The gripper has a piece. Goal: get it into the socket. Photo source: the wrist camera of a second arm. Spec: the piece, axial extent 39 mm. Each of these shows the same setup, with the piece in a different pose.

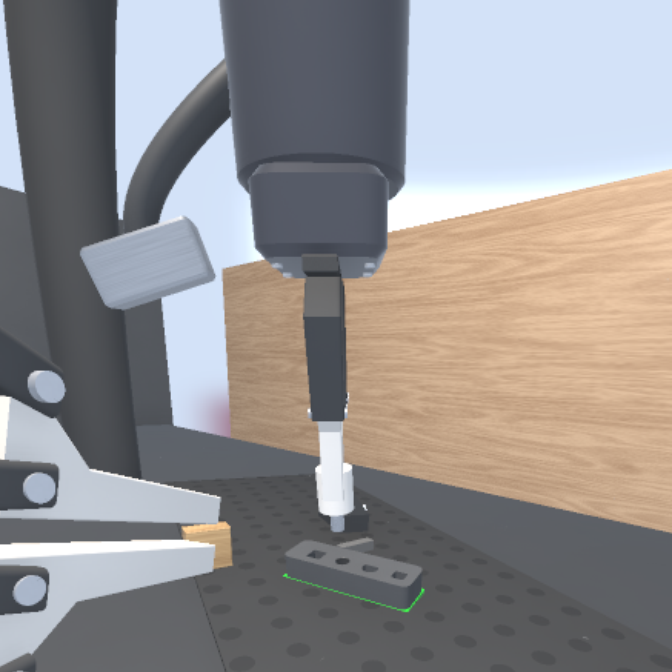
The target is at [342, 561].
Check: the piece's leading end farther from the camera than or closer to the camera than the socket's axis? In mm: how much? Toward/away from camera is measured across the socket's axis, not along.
0.9 mm farther
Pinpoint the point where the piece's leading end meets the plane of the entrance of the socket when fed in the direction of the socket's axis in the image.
[338, 560]

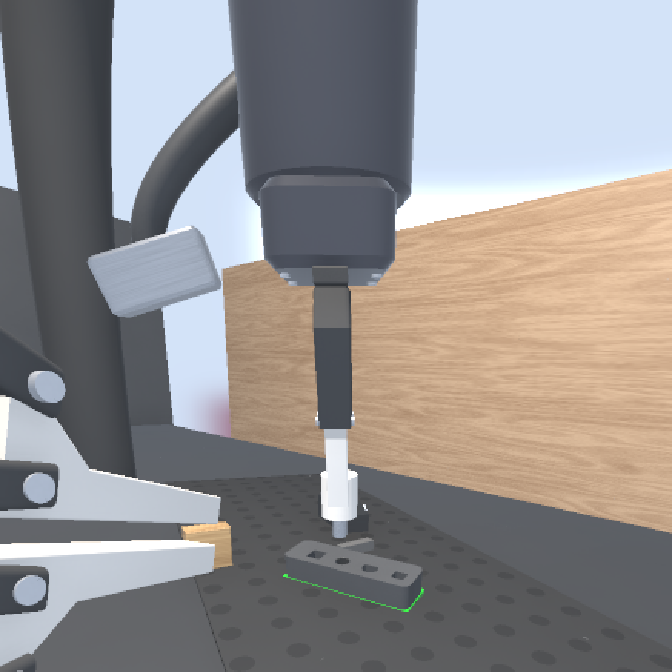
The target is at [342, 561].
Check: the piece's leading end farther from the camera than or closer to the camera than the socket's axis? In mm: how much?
0.2 mm farther
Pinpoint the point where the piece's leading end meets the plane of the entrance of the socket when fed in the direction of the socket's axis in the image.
[340, 561]

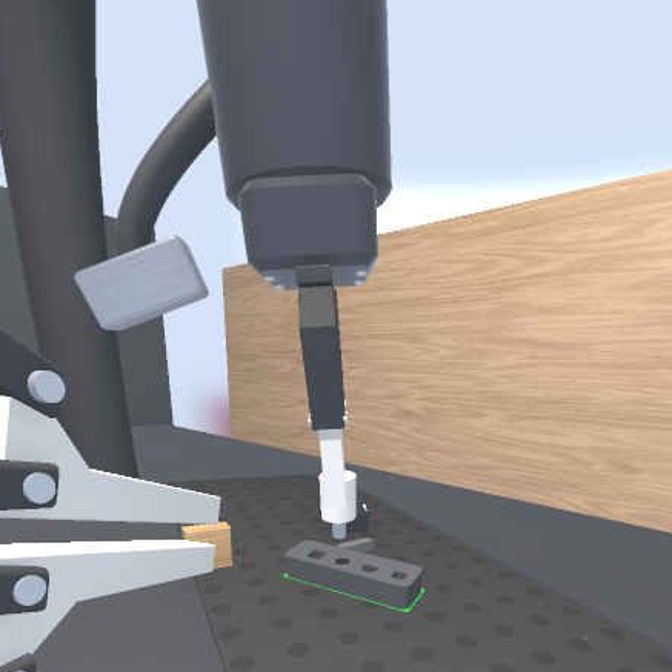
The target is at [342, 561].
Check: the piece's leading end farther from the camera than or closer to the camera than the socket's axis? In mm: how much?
0.3 mm farther
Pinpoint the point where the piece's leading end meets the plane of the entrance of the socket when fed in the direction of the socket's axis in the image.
[340, 560]

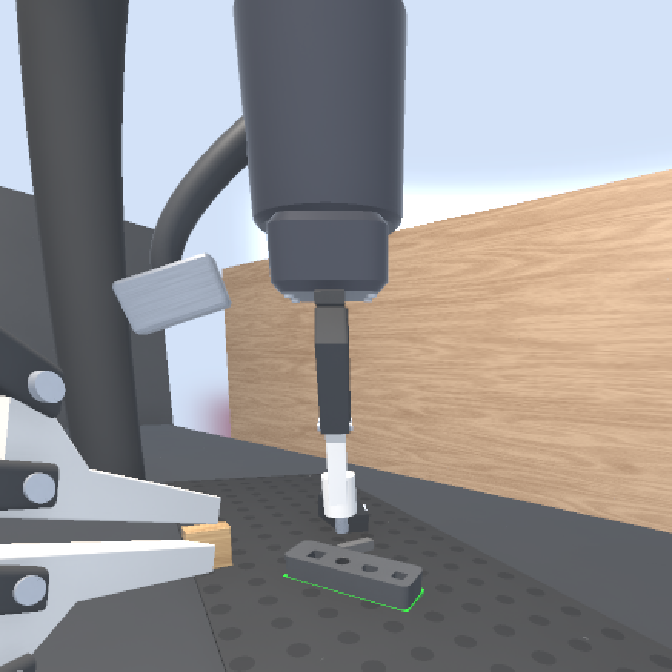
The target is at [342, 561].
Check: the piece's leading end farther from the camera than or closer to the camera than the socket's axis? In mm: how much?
20.5 mm farther
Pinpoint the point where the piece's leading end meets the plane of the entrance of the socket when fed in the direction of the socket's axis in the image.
[342, 546]

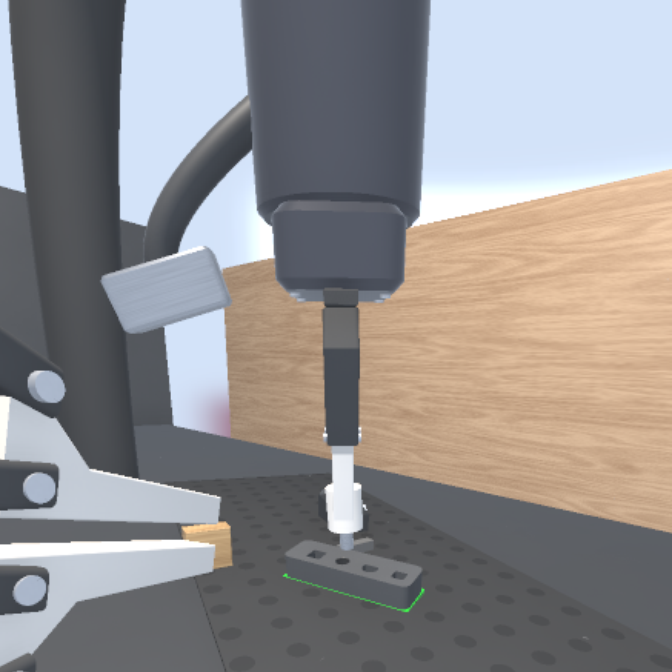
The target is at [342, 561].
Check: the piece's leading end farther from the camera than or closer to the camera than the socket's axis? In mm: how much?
1.1 mm closer
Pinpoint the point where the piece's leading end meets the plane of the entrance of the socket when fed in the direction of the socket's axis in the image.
[347, 561]

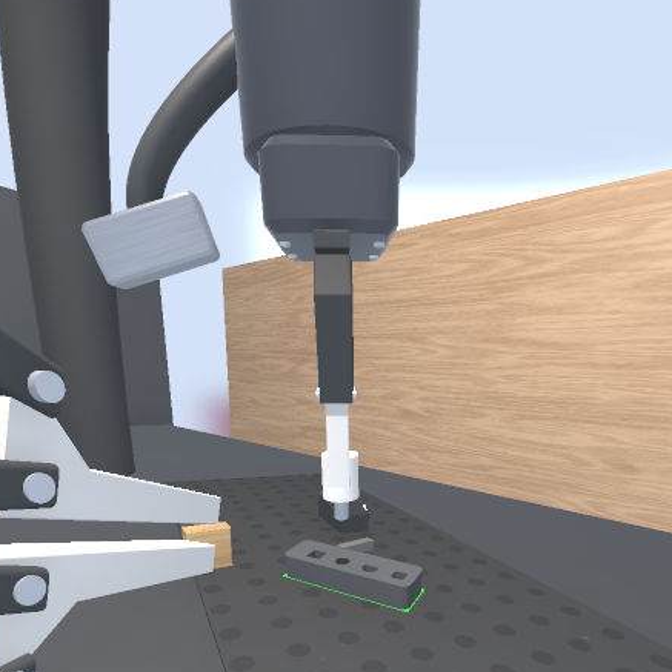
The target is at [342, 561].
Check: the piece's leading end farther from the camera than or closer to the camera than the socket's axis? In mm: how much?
0.0 mm
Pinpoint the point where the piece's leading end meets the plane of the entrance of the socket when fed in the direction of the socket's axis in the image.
[342, 561]

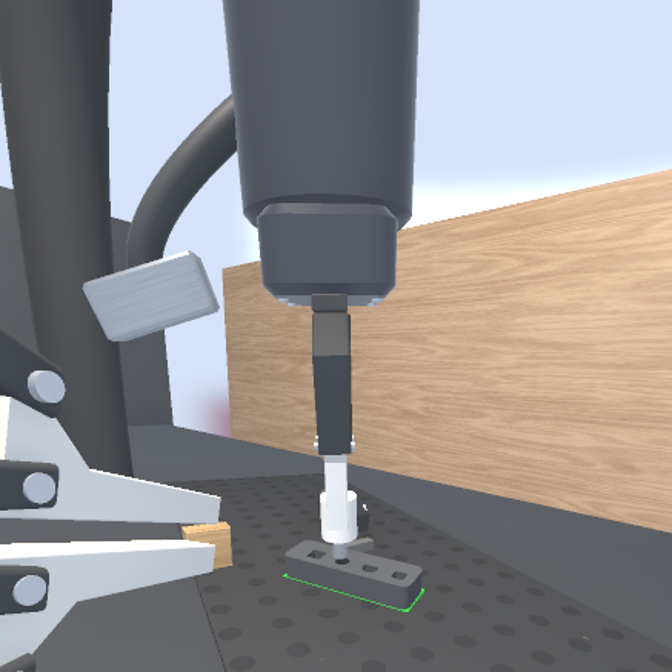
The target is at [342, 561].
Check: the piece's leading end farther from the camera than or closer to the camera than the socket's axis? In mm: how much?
7.6 mm closer
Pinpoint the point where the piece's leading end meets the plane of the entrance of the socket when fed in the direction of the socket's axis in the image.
[340, 567]
